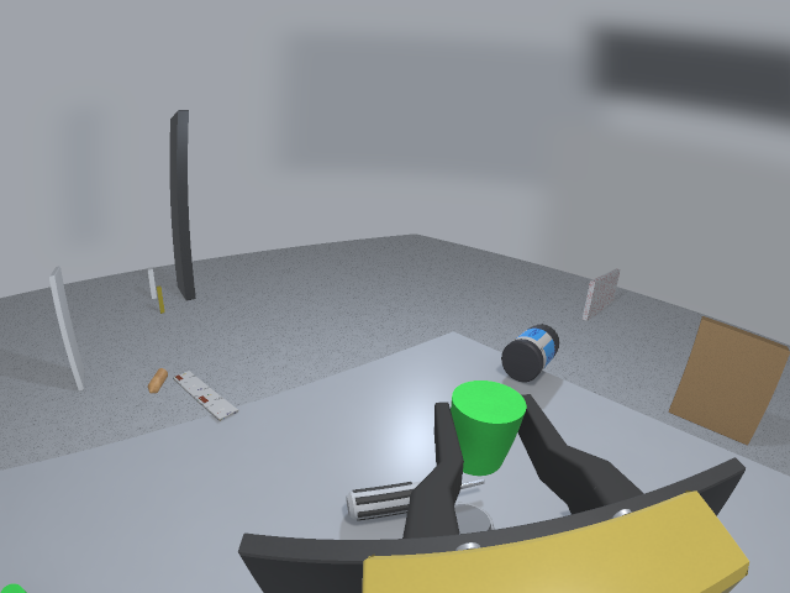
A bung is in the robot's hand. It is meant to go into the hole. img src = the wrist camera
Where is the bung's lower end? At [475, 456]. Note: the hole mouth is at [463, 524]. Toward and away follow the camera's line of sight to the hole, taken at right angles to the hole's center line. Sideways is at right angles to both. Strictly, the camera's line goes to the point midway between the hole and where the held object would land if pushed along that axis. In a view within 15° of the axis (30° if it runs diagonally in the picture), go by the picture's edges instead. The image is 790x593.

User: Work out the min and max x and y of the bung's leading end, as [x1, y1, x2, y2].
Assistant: [448, 438, 502, 475]
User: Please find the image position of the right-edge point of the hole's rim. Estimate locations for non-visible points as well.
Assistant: [490, 530]
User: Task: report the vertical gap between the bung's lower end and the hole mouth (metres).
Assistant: 0.0409 m
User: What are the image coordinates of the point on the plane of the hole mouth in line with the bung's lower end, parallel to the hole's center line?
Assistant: [457, 524]
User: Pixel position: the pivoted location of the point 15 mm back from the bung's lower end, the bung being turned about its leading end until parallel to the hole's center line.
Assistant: [483, 423]
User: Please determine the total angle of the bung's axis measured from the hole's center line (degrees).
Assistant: 1 degree
